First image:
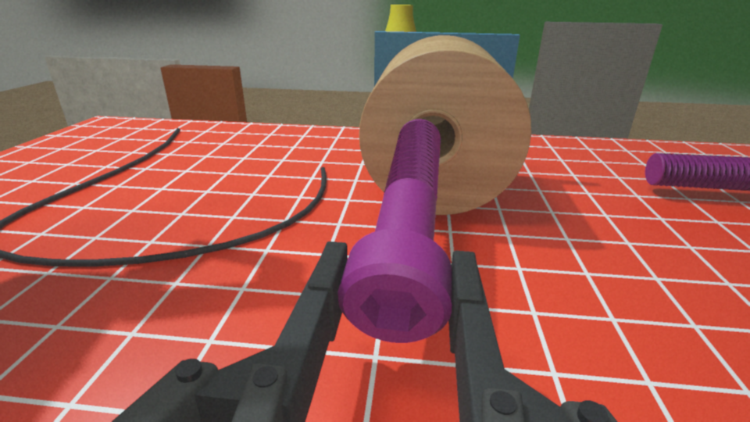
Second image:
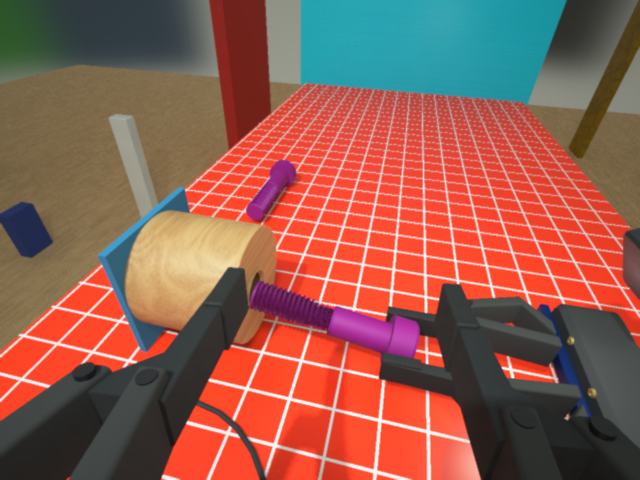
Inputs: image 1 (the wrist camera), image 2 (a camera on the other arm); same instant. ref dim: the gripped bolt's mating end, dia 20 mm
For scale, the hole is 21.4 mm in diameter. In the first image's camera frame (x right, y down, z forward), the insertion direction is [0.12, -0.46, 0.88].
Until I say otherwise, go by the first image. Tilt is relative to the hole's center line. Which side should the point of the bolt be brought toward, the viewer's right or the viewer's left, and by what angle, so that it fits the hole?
The viewer's left, 2°
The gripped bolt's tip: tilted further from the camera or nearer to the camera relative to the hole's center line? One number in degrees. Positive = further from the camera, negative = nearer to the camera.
-8
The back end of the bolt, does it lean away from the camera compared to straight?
Yes
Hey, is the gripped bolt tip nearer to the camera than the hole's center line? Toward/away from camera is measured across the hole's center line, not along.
yes
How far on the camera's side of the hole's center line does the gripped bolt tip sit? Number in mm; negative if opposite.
1.1
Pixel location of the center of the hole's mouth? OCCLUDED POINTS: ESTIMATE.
(432, 139)
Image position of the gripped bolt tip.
(419, 138)
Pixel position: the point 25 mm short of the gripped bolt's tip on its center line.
(415, 164)
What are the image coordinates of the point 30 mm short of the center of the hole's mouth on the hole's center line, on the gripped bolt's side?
(432, 162)
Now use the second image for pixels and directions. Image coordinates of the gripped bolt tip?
(255, 294)
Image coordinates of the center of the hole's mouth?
(256, 288)
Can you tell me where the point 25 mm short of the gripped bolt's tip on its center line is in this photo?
(291, 306)
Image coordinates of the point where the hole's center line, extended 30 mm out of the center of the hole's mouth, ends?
(300, 297)
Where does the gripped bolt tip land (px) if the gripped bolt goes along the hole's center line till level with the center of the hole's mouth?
(253, 294)
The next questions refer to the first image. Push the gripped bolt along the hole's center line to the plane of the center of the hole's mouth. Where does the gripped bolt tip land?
(419, 137)
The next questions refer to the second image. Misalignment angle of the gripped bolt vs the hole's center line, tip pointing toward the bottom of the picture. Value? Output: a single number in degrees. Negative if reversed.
-7
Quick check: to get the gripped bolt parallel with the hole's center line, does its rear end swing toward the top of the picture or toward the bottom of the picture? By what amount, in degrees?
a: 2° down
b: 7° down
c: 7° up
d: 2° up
c
